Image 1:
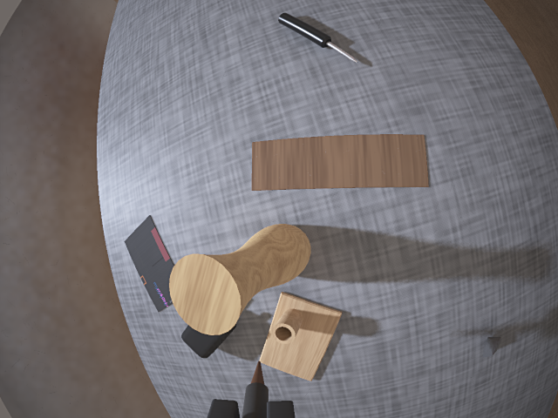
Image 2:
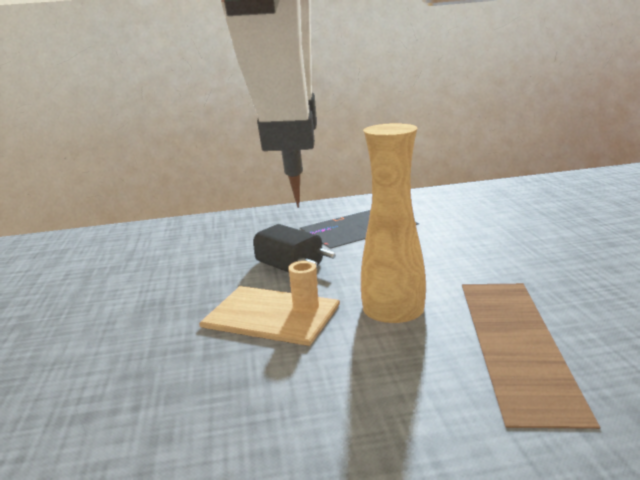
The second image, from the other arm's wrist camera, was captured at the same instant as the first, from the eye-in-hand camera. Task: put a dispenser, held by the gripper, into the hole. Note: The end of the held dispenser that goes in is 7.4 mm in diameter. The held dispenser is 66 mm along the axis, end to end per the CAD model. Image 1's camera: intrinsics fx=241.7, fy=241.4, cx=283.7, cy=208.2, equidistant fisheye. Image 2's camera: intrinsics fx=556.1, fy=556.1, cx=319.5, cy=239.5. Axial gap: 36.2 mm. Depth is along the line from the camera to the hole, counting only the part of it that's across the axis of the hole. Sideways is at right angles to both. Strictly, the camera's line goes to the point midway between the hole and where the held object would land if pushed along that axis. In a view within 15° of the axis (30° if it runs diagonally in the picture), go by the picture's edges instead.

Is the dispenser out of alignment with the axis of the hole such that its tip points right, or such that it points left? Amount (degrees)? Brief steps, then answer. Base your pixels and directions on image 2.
Tip at [298, 207]
30 mm back along its center line: [292, 162]
If it were straight, that would be at [293, 156]
The difference has a component of 1.9 px left
At about 1.83 px/mm, that's 1.9 / 1.83 = 1.0 mm
Its back end leans asin(1.0 / 30) = 2° that way, so its tip points right
Answer: right, 2°
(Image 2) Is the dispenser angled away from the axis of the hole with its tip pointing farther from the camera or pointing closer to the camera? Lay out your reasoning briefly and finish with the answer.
If it were straight, the dispenser would be seen about 71° from end-on
It's seen about 53° from end-on
Its back end leans 71 - 53 = 18° closer to the camera, so its tip points farther from the camera
Answer: farther
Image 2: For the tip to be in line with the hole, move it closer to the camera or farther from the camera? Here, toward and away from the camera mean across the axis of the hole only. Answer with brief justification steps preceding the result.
Image 2: tip at [298, 207], hole at [302, 266]
Image 1: tip at [259, 362], hole at [283, 334]
Let g be the gap along the axis, d the offset away from image 2's camera, and s the offset to the right in image 2
s ≈ 0.6 mm
In image 2 it looks 34.3 mm out along the axis: 0.91 g + 0.42 d = 34.3
In image 1 it looks -3.3 mm across the axis (right is positive): -0.82 d - 0.57 s = -3.3
Solving: g = 36.0 mm, d = 3.6 mm
Answer: closer
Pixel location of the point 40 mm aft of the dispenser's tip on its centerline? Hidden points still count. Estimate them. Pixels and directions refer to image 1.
[255, 412]
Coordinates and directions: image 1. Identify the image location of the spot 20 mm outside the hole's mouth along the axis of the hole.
[274, 348]
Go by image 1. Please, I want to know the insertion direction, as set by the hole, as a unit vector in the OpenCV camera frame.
[0.26, 0.02, 0.97]
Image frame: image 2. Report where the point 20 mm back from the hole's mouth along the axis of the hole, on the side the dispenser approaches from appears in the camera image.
[299, 235]
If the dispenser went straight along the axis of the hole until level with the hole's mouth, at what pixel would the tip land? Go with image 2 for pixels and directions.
[303, 264]
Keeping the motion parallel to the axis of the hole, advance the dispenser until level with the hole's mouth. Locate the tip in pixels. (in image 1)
[278, 333]
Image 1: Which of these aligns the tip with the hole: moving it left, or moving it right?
right
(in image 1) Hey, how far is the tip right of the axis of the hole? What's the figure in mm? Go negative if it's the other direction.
-3.3
